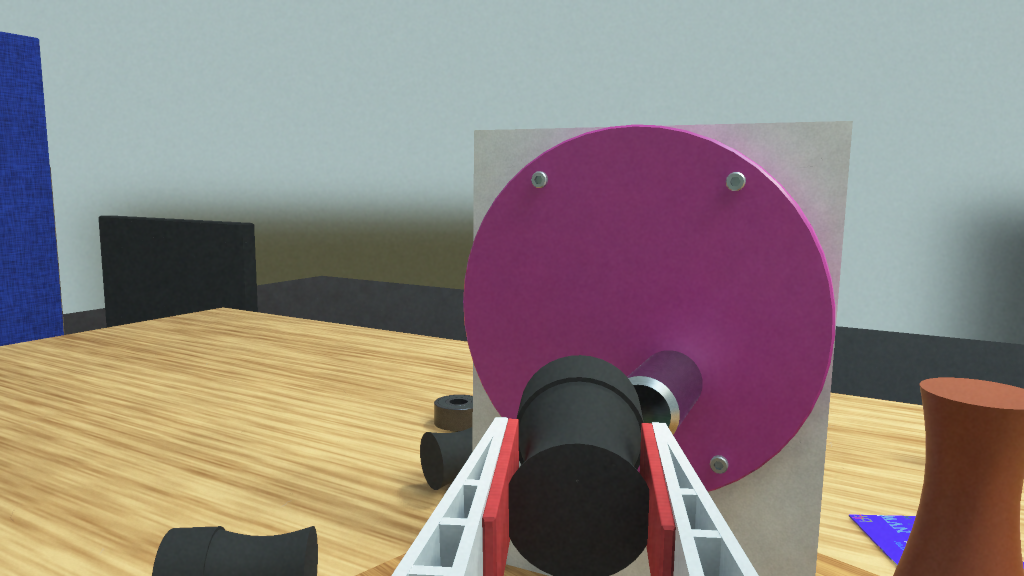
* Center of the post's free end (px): (641, 413)
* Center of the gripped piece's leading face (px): (579, 412)
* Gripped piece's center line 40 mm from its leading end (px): (578, 490)
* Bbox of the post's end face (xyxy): [612, 384, 670, 442]
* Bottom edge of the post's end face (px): (640, 441)
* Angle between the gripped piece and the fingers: 0°
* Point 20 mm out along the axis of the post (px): (621, 435)
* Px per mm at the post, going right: 3.5
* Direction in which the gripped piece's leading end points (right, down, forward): [0.10, -0.22, 0.97]
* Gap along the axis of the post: 24.6 mm
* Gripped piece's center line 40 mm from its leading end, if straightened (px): (513, 467)
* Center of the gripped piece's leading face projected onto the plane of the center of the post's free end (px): (608, 387)
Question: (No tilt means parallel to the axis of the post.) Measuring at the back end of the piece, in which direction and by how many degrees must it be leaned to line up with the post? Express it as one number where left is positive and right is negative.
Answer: +19°
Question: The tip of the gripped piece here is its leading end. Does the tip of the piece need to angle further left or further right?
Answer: Further right
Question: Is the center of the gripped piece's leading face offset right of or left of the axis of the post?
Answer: Left
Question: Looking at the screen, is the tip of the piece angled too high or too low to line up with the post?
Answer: Too high
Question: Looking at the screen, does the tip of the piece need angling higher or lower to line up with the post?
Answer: Lower
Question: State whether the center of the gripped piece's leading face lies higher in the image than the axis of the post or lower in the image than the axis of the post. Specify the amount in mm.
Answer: Higher, 6.4 mm
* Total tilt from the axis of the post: 20°
